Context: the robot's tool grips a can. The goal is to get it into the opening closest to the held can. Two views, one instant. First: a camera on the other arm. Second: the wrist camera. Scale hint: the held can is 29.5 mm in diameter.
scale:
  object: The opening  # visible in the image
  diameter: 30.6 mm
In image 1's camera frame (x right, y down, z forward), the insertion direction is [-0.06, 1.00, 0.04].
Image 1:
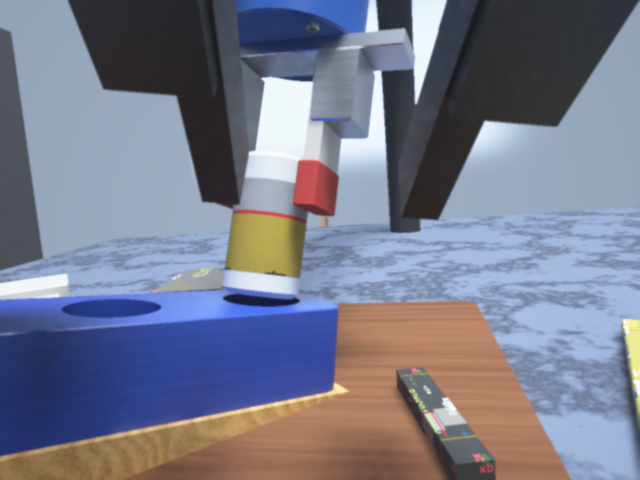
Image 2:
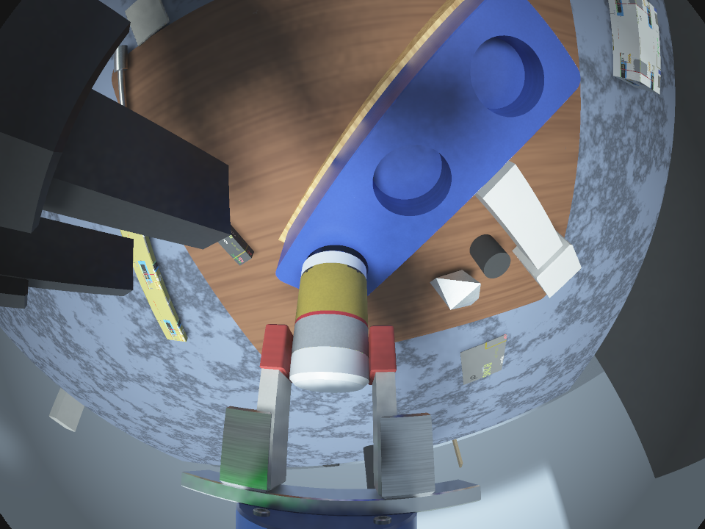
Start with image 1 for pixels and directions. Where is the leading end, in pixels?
(259, 294)
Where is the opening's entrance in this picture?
(261, 299)
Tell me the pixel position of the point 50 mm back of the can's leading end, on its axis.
(276, 170)
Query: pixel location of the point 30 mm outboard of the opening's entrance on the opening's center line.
(265, 223)
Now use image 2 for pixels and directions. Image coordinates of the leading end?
(334, 268)
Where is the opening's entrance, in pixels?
(336, 269)
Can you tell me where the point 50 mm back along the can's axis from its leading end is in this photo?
(329, 376)
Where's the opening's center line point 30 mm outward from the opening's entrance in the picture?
(333, 322)
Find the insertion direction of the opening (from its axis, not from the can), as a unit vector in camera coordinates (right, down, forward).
[0.00, -0.71, 0.71]
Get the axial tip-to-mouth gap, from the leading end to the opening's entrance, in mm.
2.1 mm
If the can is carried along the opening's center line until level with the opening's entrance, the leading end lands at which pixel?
(334, 265)
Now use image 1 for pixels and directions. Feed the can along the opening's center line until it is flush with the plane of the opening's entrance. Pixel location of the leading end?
(259, 300)
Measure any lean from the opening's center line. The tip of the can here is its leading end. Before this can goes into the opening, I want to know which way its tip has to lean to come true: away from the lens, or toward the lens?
Away from the lens
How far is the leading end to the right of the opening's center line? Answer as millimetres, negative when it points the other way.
-0.8
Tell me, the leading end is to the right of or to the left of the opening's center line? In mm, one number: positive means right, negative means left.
-0.8
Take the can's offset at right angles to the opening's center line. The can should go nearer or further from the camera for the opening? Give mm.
Further, 2.9 mm.
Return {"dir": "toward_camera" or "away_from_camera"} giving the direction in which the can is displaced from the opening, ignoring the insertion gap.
{"dir": "toward_camera"}
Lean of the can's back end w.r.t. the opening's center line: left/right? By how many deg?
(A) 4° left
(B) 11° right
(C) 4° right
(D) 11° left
C
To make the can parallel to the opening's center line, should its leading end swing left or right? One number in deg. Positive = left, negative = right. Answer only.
-4
